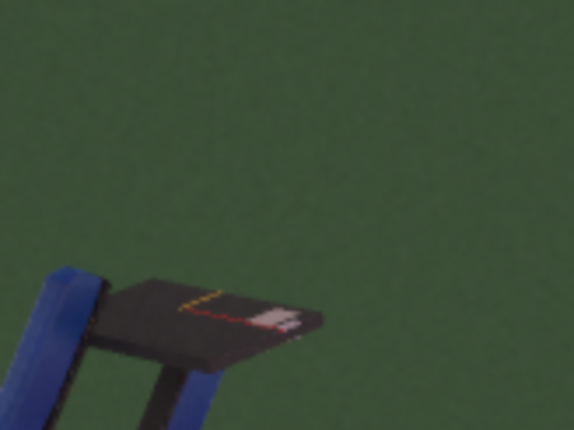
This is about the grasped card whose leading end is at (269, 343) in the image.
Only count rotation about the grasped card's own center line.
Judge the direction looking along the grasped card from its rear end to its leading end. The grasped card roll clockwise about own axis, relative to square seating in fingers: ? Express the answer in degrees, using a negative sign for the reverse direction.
+26.1
